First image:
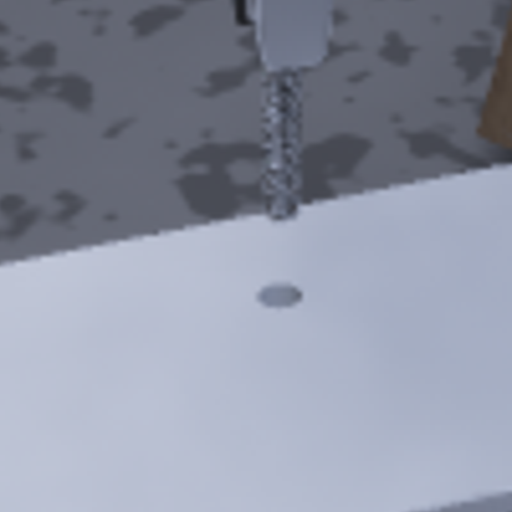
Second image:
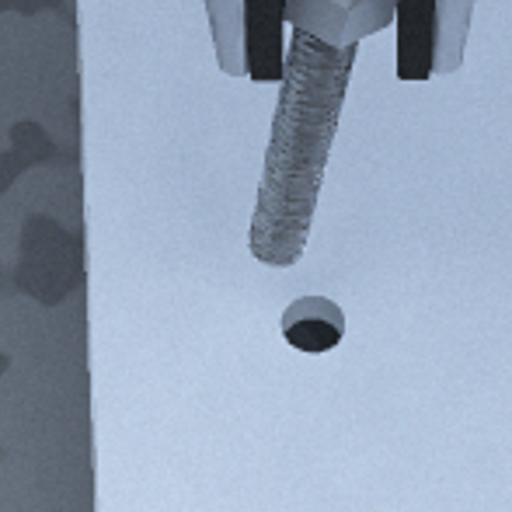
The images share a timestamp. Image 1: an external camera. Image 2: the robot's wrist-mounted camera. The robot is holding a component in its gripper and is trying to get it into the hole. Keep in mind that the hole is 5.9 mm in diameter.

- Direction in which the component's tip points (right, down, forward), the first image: [-0.07, 0.78, 0.62]

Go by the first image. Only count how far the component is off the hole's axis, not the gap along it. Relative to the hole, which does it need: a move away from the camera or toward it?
toward

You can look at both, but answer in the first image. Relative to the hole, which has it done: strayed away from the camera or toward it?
away
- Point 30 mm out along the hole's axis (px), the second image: (320, 125)
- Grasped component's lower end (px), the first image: (281, 211)
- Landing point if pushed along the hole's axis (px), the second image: (275, 311)

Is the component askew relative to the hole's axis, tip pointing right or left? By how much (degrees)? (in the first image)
1.2° left

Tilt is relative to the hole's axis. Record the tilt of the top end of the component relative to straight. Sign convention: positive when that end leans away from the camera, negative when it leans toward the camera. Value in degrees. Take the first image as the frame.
-7.1°

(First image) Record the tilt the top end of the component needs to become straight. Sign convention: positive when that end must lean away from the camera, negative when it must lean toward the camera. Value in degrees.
7.1°
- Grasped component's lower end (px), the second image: (275, 244)
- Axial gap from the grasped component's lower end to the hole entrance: 11.1 mm
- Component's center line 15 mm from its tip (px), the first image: (281, 123)
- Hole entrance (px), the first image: (280, 295)
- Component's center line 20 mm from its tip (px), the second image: (308, 105)
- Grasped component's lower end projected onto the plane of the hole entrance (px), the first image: (282, 280)
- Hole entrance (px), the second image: (313, 324)

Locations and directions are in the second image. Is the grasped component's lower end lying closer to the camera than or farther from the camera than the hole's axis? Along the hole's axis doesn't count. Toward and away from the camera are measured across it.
Farther
